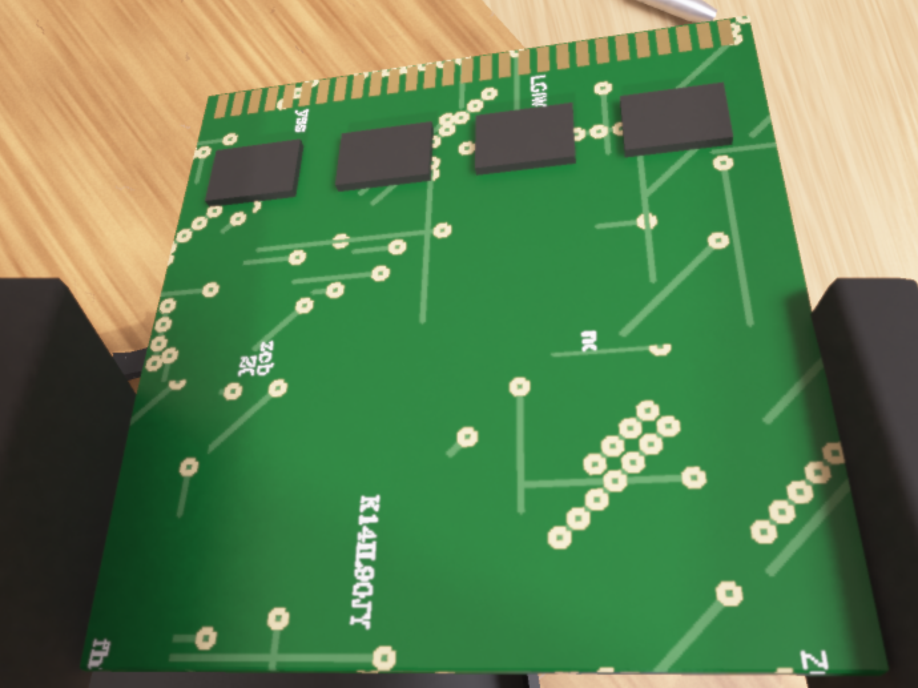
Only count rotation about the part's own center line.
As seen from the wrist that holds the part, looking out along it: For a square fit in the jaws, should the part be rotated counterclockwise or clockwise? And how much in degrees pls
12° clockwise

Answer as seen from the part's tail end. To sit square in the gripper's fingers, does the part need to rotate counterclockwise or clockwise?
clockwise

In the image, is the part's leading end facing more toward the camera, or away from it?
away

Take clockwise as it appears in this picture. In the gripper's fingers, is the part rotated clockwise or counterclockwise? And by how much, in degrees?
12° counterclockwise

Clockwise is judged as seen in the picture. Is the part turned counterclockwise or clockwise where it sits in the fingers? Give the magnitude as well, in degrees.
12° counterclockwise
